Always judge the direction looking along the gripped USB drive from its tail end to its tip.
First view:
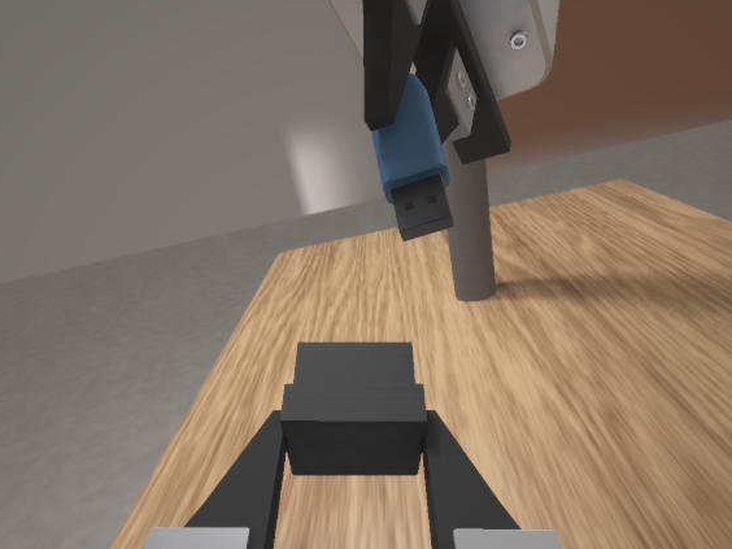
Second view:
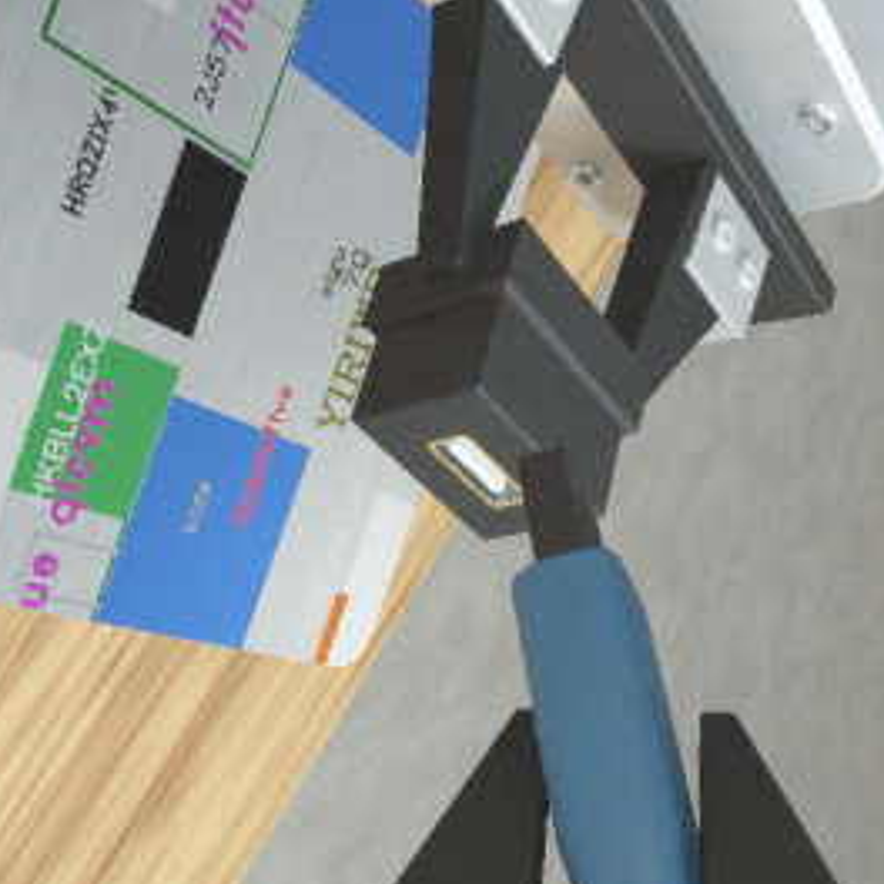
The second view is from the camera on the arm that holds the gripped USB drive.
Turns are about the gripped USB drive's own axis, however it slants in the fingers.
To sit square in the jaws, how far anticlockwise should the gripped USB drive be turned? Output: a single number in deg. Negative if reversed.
-13
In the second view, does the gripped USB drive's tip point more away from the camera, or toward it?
away
